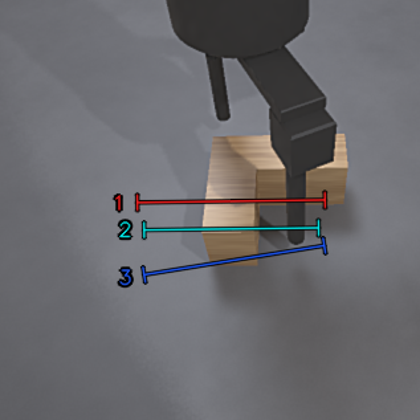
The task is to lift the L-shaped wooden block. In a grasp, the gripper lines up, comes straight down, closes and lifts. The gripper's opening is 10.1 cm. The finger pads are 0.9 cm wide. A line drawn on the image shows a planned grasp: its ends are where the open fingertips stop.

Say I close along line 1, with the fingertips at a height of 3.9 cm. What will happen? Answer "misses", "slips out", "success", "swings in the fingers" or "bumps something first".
misses
